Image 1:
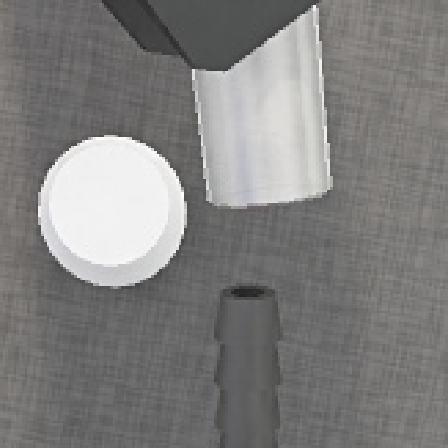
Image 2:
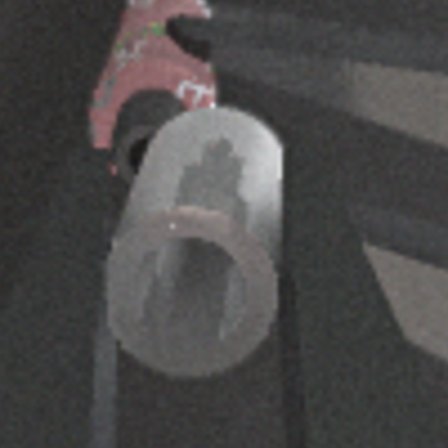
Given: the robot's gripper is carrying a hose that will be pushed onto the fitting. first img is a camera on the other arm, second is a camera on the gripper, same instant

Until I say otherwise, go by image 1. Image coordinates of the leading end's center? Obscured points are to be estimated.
(269,195)
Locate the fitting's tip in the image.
(248,292)
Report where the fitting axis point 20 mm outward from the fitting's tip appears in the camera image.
(248,80)
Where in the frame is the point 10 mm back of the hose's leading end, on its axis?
(258,81)
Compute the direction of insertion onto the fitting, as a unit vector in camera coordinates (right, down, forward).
[0.00, 0.89, 0.45]
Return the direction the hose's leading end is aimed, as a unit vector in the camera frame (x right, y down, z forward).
[0.11, 0.90, 0.41]
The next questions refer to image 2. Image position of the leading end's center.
(215,177)
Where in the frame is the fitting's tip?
(148,157)
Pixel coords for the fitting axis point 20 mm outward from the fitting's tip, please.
(142,202)
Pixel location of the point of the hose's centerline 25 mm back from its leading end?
(192,278)
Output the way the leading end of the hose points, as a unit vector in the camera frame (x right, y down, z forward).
[0.08, -0.21, 0.98]
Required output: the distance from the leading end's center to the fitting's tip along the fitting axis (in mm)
10.6 mm
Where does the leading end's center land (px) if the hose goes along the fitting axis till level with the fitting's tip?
(213,155)
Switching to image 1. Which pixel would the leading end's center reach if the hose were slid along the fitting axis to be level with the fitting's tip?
(268,306)
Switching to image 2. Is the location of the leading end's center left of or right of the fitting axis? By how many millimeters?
right, 5.4 mm
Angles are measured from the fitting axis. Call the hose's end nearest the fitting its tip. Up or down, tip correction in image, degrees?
Down 5°
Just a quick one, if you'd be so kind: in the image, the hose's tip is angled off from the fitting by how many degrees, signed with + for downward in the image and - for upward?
-5°
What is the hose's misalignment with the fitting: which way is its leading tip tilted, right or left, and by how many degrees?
Right, 4 degrees
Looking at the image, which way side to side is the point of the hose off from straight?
Right
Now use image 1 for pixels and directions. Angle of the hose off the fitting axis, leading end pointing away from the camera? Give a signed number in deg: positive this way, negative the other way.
-2
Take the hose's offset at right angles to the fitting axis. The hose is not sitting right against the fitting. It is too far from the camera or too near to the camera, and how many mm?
Too near to the camera, by 5.0 mm.
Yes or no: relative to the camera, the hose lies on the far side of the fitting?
No
